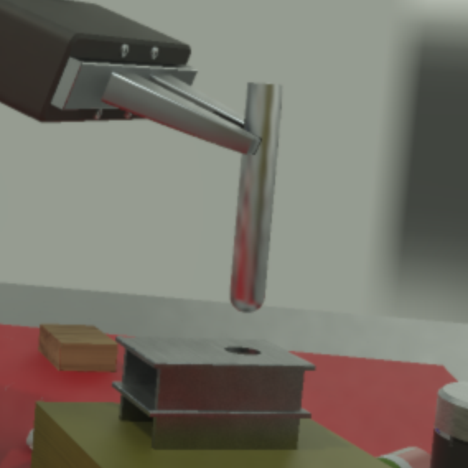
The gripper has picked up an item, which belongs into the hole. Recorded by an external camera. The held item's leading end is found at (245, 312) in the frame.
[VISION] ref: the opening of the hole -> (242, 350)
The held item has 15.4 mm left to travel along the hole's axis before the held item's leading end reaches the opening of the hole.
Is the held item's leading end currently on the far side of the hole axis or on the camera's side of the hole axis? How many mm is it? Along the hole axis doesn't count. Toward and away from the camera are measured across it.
Can't tell exactly from this view: probably between 9 mm to the camera's side and 5 mm to the far side. I'd look again from closer, or from another side.

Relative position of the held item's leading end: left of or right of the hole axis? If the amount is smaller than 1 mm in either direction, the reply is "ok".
ok

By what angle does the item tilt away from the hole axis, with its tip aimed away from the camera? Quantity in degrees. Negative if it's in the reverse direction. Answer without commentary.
0
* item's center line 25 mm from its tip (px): (251, 249)
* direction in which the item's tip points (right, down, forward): [-0.06, 0.99, 0.11]
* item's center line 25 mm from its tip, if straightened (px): (251, 249)
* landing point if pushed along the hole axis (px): (242, 350)
